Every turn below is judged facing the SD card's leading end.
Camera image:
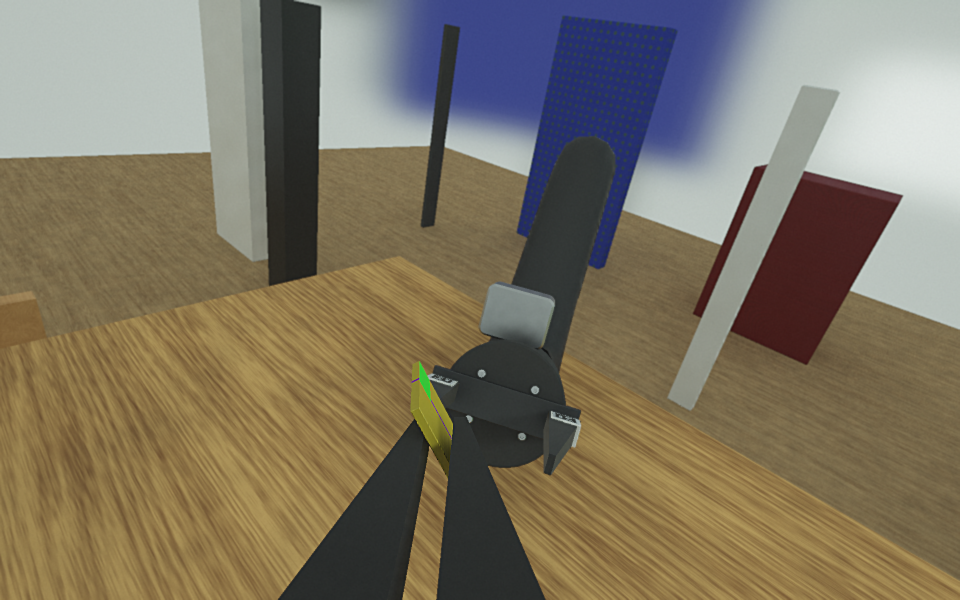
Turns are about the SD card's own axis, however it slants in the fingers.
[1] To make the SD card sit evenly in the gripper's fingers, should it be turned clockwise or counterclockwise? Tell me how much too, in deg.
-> counterclockwise, 26°

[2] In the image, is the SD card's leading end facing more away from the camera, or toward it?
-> away
